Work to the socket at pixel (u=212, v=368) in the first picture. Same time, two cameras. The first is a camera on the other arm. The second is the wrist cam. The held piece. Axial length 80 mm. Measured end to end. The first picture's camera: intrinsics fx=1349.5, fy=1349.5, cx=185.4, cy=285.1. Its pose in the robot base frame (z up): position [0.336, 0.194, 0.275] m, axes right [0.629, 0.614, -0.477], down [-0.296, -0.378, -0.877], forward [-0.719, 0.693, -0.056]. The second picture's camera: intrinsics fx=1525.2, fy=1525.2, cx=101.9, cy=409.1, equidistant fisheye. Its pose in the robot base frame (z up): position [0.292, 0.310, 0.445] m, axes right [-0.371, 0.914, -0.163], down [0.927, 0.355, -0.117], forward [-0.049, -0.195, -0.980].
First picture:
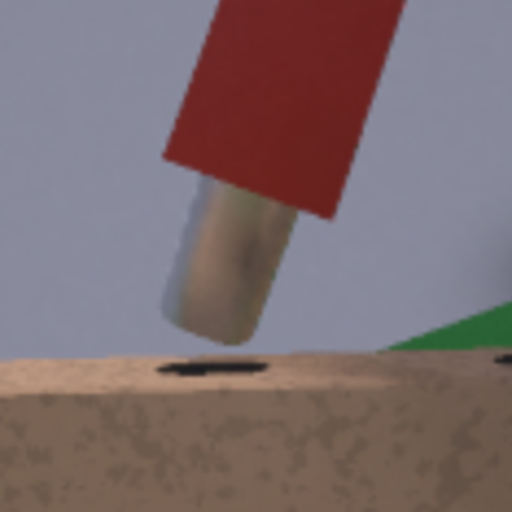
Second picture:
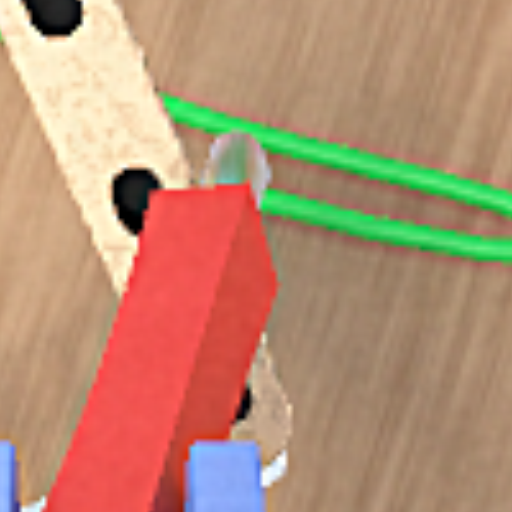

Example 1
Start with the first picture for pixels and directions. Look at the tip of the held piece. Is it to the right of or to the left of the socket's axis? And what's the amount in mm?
left, 0.5 mm
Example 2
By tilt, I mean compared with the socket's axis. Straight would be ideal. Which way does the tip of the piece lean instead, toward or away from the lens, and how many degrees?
Away from the lens, 24°
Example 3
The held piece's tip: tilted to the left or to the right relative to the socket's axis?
left
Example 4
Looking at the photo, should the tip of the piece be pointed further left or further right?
It should be pointed further right.
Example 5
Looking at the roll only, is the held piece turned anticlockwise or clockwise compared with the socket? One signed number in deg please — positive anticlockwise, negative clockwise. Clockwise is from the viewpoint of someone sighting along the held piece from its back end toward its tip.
-10
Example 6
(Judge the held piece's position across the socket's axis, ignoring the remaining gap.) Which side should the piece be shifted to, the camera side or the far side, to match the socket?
The camera side, 13.7 mm.
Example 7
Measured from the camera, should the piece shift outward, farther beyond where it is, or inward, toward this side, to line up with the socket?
Inward
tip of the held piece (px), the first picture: (205, 320)
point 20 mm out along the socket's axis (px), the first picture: (206, 119)
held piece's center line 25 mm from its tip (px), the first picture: (292, 70)
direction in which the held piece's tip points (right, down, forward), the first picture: [-0.28, 0.83, 0.48]
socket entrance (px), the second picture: (140, 202)
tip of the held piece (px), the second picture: (241, 160)
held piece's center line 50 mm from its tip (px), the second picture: (151, 447)
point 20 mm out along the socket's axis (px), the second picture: (142, 236)
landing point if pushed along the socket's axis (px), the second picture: (240, 157)
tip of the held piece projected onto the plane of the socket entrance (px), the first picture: (206, 343)
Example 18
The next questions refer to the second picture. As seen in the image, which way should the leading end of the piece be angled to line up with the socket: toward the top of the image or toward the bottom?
bottom
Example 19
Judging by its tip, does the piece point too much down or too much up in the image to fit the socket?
up
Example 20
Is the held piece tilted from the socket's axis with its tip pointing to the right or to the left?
right
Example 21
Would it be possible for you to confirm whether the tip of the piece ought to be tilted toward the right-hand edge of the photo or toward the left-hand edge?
It ought to be tilted toward the left-hand edge.
